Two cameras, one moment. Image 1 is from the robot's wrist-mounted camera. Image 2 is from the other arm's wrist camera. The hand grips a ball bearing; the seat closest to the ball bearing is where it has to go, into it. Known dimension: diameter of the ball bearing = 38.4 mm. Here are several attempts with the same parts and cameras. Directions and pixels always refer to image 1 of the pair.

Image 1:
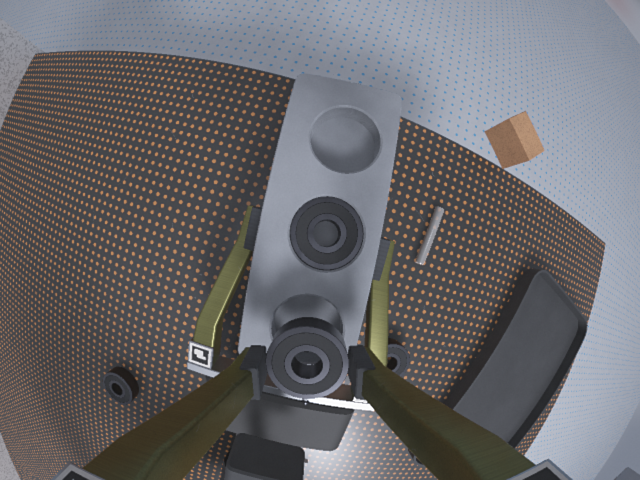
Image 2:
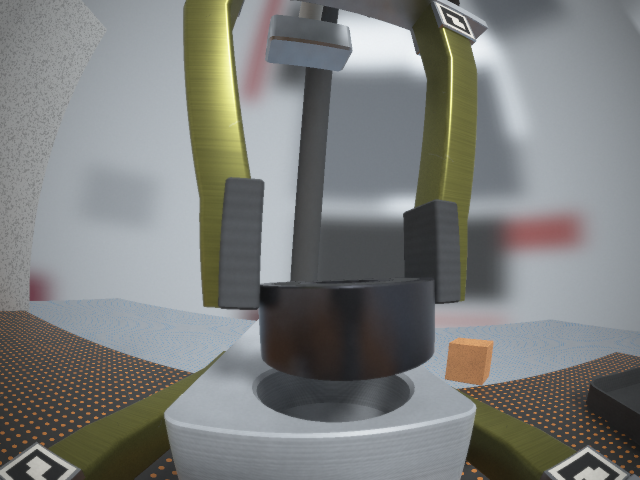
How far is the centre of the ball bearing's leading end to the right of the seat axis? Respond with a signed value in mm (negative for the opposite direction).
0.9
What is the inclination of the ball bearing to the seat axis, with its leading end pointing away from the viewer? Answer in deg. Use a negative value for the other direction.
0
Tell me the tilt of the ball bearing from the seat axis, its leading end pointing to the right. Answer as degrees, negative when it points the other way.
2
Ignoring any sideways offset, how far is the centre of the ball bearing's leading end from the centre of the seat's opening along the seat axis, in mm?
11.5 mm

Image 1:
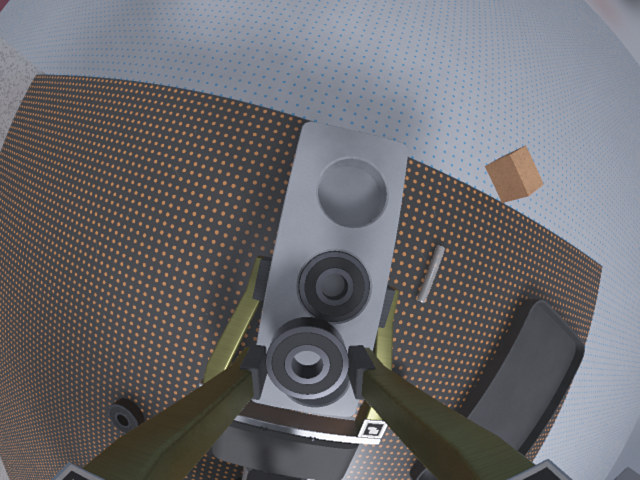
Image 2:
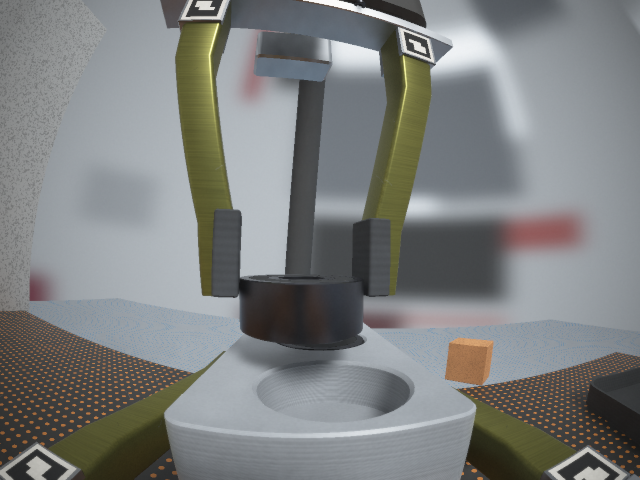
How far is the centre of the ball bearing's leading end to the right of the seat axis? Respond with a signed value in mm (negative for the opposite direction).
-3.7
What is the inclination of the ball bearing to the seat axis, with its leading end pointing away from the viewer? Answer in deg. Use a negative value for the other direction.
-3
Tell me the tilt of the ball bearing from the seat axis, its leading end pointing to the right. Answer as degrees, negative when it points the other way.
1
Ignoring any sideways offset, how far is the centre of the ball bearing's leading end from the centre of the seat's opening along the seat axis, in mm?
12.1 mm

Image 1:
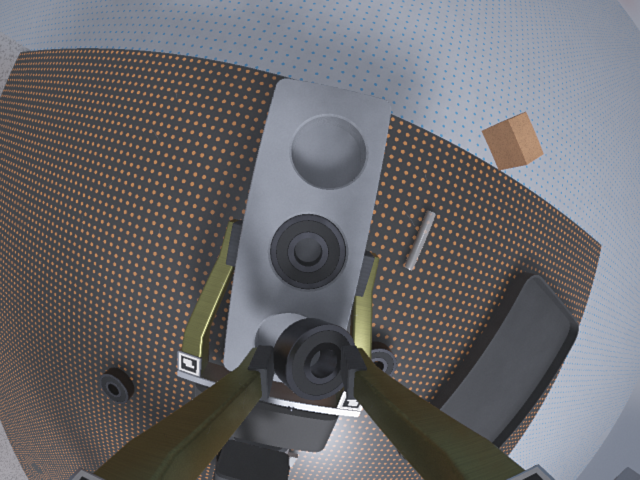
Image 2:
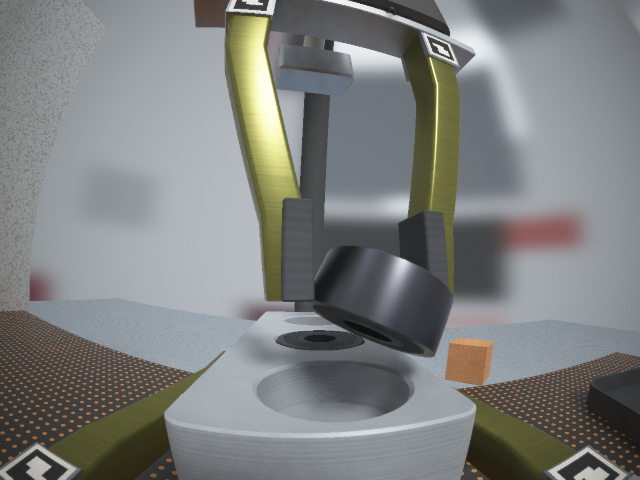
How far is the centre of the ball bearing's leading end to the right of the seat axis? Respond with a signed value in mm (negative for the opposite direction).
9.8
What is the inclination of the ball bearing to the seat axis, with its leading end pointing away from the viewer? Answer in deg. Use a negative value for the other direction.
10
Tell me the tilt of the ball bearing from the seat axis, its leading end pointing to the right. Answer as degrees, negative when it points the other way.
-28
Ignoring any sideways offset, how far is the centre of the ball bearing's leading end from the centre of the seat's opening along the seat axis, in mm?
13.0 mm
